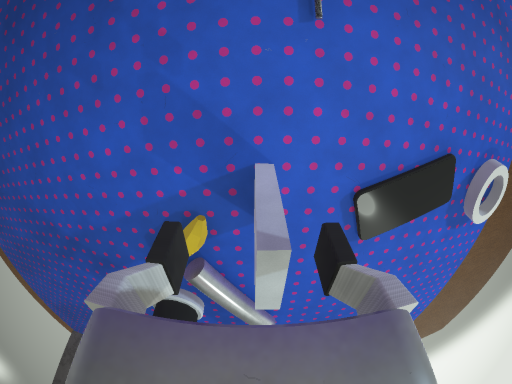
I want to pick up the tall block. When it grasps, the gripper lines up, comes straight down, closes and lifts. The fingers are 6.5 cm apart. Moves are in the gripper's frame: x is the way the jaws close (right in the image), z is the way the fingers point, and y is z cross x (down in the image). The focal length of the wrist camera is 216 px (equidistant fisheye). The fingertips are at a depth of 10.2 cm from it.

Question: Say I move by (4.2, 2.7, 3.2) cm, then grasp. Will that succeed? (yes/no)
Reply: no

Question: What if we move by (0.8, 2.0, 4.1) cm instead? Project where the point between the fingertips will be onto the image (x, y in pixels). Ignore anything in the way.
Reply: (263, 221)

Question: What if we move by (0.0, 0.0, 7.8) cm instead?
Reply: (252, 172)

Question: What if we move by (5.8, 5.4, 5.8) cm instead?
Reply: (318, 240)

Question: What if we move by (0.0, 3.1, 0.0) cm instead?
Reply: (251, 280)

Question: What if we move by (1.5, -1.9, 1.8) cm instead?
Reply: (281, 190)

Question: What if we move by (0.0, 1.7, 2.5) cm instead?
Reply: (251, 234)

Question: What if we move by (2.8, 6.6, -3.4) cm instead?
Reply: (296, 351)

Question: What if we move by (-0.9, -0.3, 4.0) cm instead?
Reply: (236, 193)
